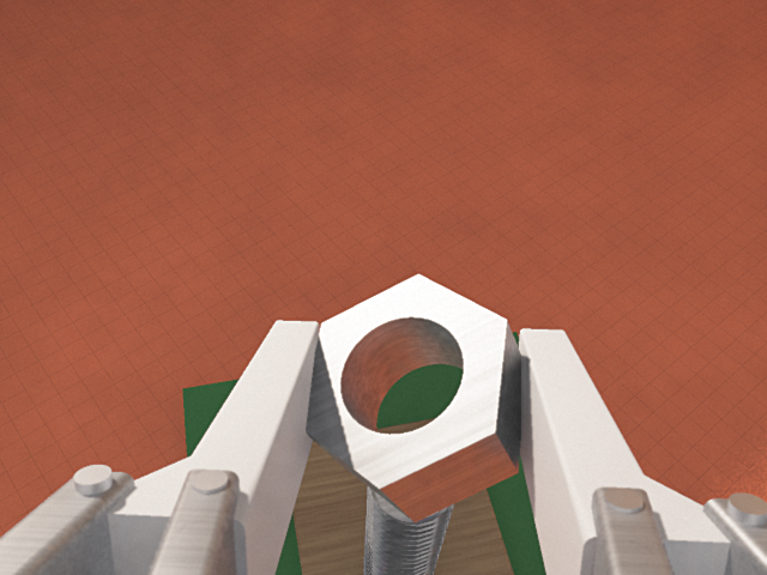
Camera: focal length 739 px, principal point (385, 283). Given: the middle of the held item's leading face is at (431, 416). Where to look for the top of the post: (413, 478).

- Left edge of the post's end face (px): (372, 470)
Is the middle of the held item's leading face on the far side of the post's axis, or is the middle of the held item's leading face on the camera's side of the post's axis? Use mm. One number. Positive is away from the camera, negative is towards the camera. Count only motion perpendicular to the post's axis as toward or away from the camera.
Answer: -5.3
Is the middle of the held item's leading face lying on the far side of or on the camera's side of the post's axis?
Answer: Camera's side
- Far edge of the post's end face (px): (419, 440)
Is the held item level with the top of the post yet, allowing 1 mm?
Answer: No
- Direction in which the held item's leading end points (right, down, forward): [0.34, 0.54, 0.77]
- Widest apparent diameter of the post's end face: 84 px
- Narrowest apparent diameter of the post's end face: 78 px
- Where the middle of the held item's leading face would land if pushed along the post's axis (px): (416, 498)
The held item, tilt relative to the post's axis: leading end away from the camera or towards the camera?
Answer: Away
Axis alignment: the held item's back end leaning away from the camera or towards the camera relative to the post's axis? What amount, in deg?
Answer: 7 deg towards
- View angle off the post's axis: 24 deg
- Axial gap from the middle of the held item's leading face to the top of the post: 44.2 mm
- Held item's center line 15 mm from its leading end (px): (409, 385)
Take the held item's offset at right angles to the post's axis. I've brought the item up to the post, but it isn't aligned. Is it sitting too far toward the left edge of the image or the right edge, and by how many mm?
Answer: The right edge, 1.7 mm
